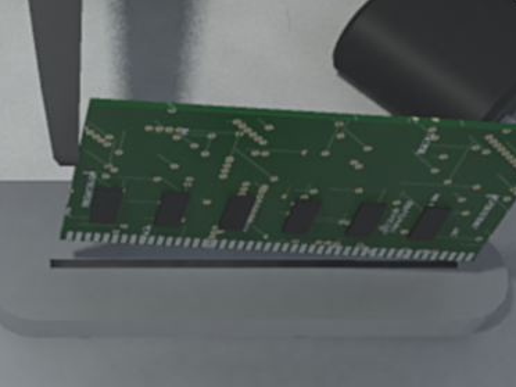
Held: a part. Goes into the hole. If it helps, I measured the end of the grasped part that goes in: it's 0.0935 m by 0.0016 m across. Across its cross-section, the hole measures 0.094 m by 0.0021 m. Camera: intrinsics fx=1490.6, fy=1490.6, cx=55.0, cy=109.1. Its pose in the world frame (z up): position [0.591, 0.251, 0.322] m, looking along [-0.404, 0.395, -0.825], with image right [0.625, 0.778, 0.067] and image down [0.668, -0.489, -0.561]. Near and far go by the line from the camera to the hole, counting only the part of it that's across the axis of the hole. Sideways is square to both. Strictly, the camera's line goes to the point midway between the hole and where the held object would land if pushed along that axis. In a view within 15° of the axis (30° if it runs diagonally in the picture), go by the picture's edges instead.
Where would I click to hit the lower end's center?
(268, 248)
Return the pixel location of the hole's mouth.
(256, 263)
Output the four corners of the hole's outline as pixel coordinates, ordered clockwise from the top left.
(58, 258), (449, 259), (450, 267), (58, 267)
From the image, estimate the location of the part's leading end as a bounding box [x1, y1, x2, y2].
[70, 234, 462, 261]
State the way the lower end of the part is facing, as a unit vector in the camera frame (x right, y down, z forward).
[-0.11, 0.56, 0.82]
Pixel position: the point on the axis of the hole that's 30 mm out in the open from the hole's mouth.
(281, 195)
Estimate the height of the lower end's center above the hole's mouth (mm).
9.0 mm
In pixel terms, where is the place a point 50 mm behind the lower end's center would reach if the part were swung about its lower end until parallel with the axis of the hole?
(315, 123)
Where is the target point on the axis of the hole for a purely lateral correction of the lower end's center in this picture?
(263, 244)
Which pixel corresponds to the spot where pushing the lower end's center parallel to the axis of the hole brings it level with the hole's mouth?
(260, 267)
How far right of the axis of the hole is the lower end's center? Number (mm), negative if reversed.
1.3
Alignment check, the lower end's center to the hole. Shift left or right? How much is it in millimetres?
left, 1.3 mm
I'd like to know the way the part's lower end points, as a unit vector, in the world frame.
[-0.03, -0.03, -1.00]
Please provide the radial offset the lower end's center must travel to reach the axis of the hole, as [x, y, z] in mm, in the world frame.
[-1.4, -0.2, 0.0]
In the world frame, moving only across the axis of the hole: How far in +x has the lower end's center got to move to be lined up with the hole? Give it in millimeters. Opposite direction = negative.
-1.4
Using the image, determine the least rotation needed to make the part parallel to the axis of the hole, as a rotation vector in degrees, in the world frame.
[2, -1, 0]
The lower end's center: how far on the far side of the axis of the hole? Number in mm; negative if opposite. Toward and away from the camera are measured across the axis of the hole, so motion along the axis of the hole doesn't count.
-0.5
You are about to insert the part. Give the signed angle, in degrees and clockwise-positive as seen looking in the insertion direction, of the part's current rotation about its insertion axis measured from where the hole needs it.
+2.0°
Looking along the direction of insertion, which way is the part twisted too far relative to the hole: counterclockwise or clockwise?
clockwise
